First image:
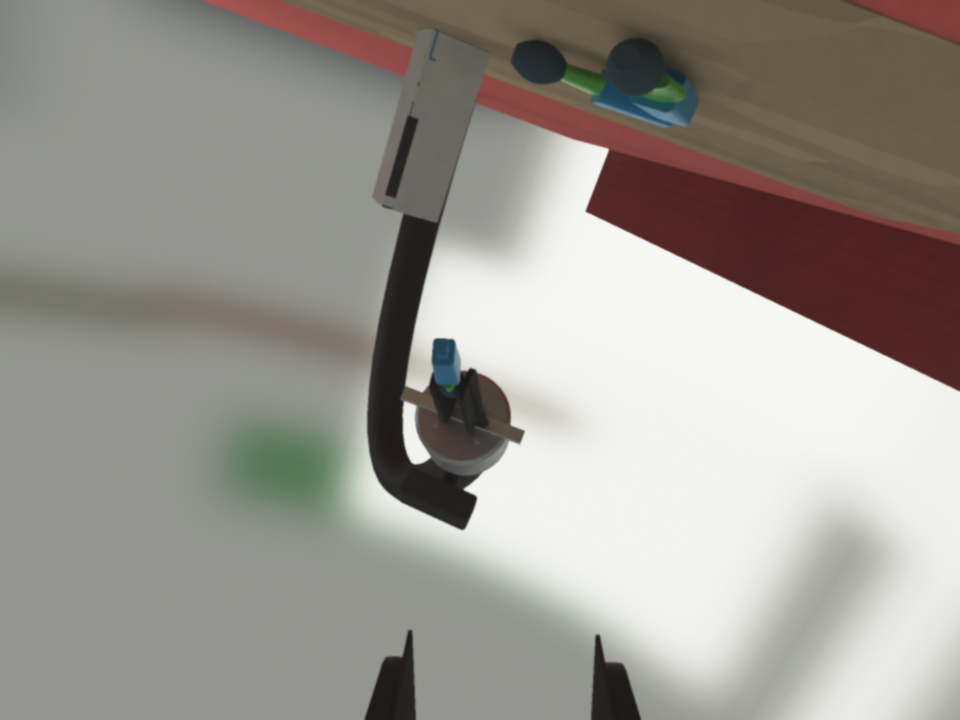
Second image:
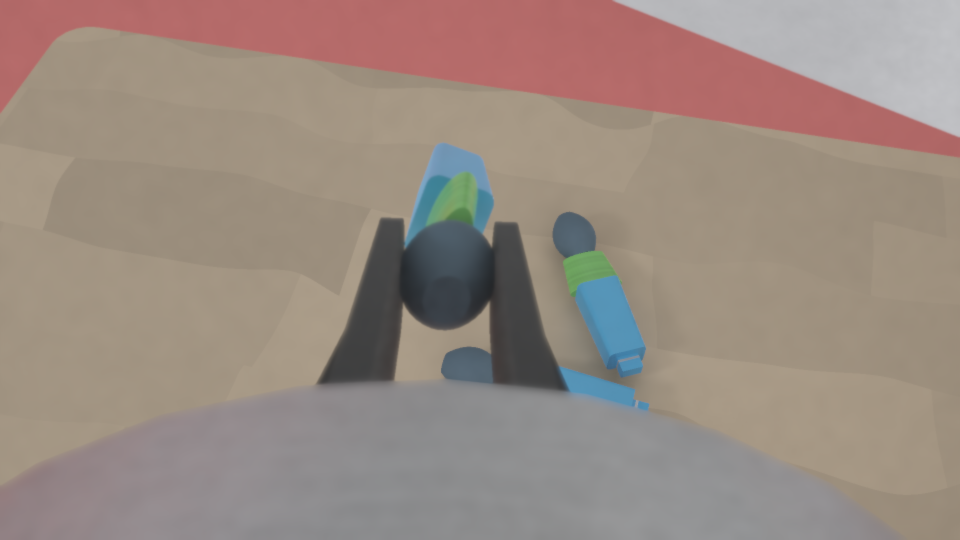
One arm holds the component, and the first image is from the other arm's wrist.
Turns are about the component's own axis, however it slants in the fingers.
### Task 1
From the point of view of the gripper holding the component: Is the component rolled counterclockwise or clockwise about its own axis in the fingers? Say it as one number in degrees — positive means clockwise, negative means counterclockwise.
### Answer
18
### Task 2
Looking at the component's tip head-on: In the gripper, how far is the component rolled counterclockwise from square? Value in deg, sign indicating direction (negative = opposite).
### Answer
18
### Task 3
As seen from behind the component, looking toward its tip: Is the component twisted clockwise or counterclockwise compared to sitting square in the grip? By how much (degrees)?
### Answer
18° clockwise
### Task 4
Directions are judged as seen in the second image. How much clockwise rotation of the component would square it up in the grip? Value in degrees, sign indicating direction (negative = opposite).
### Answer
-18
